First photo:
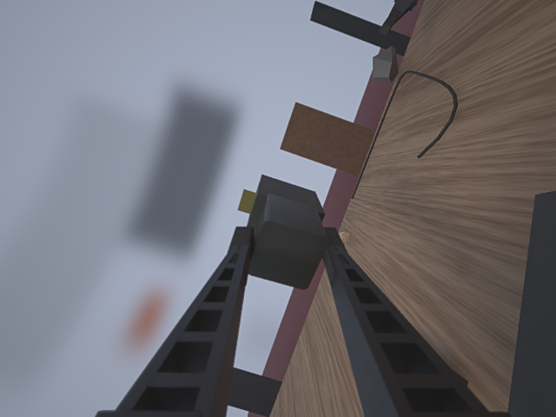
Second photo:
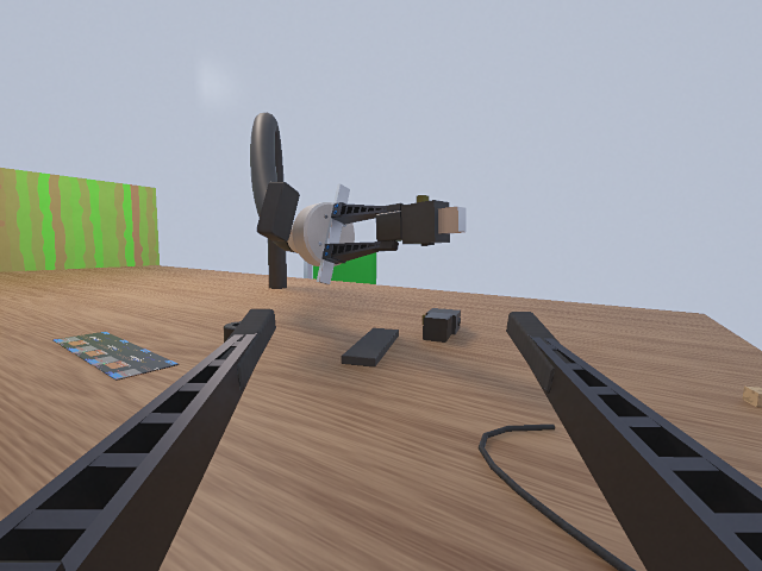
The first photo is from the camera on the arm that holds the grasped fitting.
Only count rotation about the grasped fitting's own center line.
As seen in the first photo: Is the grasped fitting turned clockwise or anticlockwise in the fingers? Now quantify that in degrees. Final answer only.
clockwise, 18°
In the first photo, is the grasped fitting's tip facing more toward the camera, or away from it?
away
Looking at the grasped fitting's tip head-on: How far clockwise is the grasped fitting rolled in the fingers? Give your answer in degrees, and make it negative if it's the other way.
-18
